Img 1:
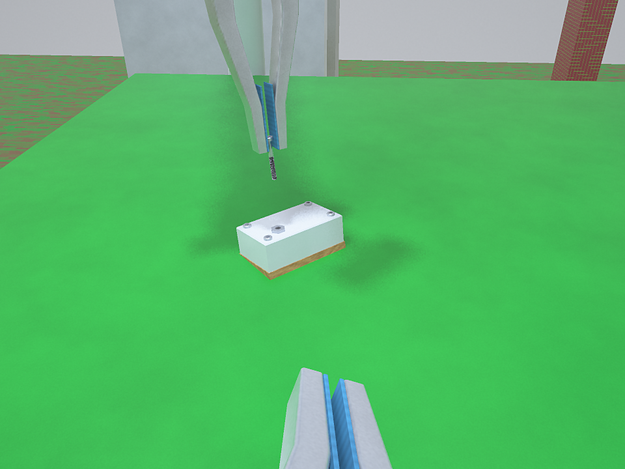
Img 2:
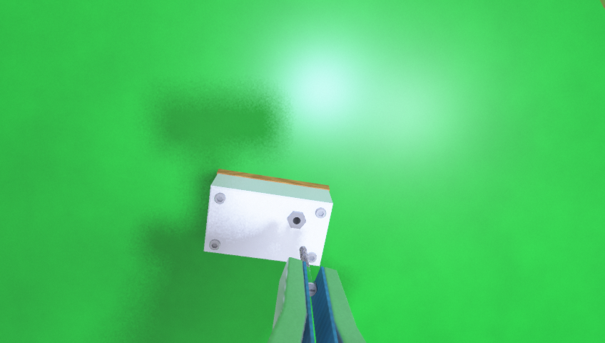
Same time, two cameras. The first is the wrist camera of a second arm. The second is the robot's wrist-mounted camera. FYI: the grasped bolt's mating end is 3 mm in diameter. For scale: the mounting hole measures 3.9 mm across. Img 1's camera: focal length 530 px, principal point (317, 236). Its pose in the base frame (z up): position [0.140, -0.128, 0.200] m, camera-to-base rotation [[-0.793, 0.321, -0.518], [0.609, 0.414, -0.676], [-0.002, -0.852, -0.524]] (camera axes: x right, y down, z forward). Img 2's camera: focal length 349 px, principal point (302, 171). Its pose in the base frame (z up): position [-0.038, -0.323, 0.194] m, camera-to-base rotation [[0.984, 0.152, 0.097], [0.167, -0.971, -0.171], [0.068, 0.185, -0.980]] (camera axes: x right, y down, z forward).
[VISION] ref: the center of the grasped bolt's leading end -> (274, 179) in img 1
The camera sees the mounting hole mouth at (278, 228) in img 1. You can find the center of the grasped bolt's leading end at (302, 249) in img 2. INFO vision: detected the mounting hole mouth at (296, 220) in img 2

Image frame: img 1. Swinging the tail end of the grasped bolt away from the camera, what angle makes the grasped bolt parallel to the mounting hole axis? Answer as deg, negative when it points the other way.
0.7

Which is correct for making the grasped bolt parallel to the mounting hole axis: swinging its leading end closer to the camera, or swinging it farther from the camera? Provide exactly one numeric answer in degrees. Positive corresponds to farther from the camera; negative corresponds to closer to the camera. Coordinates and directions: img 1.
-0.7

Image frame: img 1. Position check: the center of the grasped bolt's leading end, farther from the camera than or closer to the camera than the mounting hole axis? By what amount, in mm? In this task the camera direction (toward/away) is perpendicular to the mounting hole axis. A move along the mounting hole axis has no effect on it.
3.8 mm closer

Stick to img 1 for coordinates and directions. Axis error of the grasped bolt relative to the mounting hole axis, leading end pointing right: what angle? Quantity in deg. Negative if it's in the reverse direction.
1.7

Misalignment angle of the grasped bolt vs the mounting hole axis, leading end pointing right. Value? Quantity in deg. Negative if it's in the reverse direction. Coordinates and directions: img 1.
1.7

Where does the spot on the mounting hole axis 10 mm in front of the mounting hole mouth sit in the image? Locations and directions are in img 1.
(276, 213)

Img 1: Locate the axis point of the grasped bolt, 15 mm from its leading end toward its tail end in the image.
(271, 155)

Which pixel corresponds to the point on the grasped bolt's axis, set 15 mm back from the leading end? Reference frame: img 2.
(306, 270)

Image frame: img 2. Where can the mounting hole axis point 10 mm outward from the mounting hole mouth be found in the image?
(297, 229)

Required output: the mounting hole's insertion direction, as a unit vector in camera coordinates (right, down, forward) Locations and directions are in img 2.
[-0.05, -0.30, 0.95]

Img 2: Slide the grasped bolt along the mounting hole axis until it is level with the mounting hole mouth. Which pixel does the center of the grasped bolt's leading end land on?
(299, 213)

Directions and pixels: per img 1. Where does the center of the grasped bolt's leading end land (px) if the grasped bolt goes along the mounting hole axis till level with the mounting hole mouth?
(280, 230)
